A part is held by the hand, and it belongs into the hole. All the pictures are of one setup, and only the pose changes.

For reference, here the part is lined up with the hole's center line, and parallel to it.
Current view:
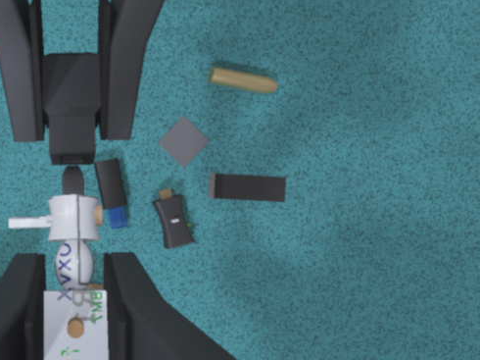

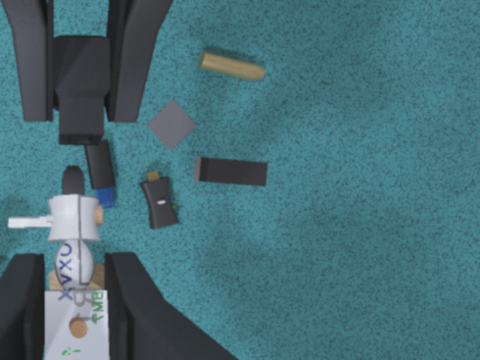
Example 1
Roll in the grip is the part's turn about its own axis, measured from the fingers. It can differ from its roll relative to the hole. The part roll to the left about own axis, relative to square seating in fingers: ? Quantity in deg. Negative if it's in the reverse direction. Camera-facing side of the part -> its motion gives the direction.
-3
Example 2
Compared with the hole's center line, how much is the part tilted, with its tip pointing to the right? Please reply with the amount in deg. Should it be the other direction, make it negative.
-1
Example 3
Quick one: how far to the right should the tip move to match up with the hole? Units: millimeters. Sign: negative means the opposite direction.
2
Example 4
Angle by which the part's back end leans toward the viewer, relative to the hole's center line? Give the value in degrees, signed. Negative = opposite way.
3
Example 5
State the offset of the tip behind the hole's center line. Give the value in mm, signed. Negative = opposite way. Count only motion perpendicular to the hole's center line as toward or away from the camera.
-3
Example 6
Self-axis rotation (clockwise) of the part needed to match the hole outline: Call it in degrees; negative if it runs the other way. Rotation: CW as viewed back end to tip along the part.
0
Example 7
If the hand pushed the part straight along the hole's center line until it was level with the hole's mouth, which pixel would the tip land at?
[72, 137]
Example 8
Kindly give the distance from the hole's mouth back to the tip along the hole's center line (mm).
8

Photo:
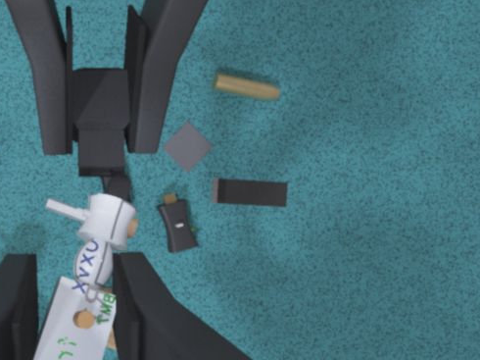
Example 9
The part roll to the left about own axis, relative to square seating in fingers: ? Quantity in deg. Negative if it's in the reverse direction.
-9
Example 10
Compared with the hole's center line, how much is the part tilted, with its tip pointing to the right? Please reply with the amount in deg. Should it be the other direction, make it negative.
19
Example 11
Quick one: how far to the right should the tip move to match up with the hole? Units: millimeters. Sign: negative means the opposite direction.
-6
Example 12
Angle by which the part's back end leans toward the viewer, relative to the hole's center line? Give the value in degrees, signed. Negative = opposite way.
10
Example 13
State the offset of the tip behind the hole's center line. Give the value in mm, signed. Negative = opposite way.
1
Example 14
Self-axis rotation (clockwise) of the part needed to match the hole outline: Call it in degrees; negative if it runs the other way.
-7
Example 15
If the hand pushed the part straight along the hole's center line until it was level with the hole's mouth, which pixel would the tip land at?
[121, 172]
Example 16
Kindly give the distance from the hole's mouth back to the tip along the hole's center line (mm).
1
